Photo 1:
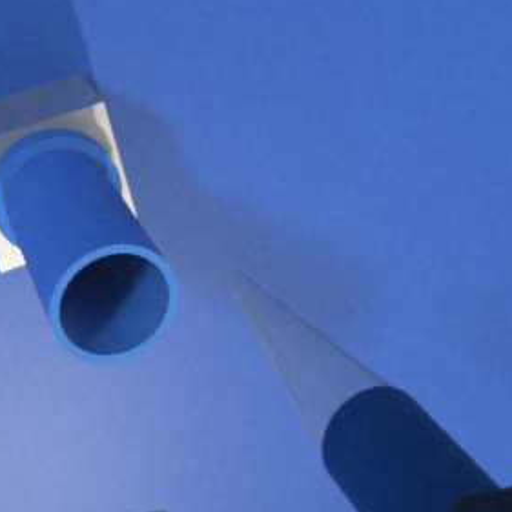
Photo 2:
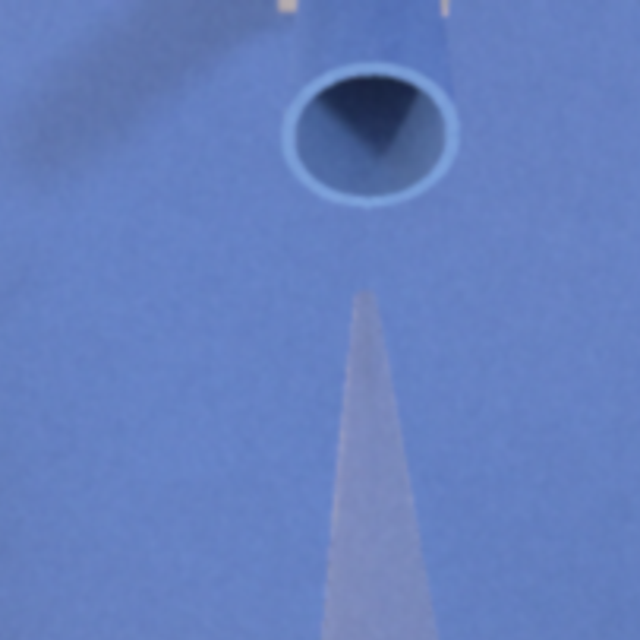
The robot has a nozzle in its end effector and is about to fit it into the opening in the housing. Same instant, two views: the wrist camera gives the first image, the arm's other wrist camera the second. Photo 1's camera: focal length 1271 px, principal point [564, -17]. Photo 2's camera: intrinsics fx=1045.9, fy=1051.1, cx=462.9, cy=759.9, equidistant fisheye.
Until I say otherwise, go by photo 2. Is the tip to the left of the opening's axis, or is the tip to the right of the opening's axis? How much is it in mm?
1 mm left
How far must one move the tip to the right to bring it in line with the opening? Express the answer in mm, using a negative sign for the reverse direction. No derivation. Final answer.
+1
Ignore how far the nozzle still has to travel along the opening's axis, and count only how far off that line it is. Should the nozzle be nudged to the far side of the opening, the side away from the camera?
No
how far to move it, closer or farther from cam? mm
closer, 15 mm
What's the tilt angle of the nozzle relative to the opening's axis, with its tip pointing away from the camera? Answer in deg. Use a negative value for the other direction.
-1
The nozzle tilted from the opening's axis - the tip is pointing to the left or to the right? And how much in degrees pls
1° left
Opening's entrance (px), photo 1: [115, 304]
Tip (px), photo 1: [235, 277]
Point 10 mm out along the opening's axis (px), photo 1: [130, 332]
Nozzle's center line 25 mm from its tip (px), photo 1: [294, 346]
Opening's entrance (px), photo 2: [370, 137]
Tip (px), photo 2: [365, 297]
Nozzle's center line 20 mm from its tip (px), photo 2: [370, 443]
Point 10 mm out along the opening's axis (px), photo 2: [371, 194]
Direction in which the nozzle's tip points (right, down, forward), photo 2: [-0.08, -0.91, 0.40]
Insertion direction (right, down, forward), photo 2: [-0.07, -0.91, 0.42]
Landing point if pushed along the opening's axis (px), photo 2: [365, 257]
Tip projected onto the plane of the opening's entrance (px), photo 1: [222, 261]
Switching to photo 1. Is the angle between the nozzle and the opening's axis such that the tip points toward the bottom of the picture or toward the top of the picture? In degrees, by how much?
1° down
